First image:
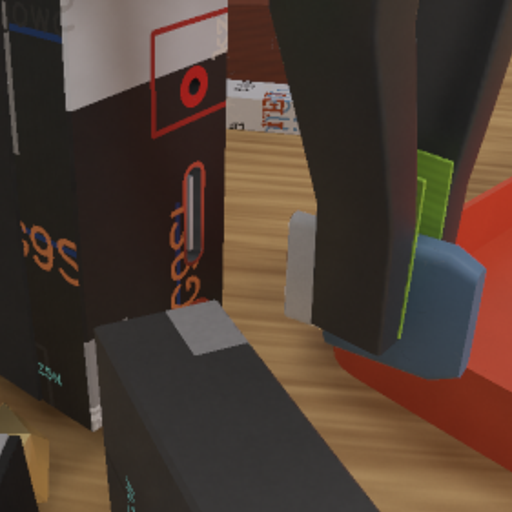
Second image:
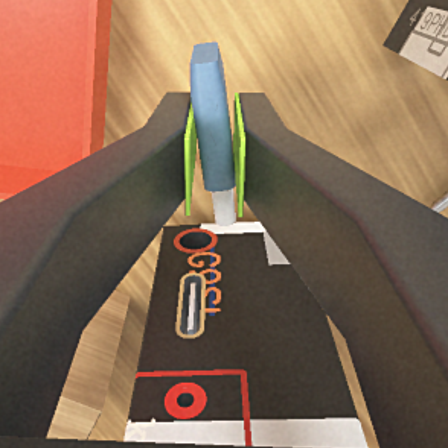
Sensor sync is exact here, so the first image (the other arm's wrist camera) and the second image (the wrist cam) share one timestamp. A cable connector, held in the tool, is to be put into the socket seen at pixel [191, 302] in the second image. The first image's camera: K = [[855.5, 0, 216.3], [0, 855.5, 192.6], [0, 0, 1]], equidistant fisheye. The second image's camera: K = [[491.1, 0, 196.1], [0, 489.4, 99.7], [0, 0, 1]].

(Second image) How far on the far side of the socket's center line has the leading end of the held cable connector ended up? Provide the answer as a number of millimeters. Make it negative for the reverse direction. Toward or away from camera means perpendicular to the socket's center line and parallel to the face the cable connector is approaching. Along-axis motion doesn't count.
-6
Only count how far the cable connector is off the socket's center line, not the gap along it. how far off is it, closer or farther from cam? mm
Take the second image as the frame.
closer, 6 mm
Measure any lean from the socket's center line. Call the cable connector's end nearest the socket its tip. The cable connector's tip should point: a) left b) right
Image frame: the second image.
a
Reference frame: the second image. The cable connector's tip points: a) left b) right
b
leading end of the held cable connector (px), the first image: (291,264)
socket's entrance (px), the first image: (193,215)
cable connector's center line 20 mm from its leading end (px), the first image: (379,294)
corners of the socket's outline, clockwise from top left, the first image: (186,171), (201,163), (200,255), (186,264)
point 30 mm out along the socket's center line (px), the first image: (298,256)
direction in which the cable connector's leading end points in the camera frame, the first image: [-0.83, -0.25, 0.50]
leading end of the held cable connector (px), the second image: (225,200)
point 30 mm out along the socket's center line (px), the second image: (184,210)
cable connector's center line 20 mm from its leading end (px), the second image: (215,129)
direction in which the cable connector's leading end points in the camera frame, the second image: [0.14, 0.95, 0.29]
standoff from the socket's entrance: 35 mm
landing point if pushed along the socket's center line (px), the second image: (231,314)
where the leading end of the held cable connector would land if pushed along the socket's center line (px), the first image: (162,212)
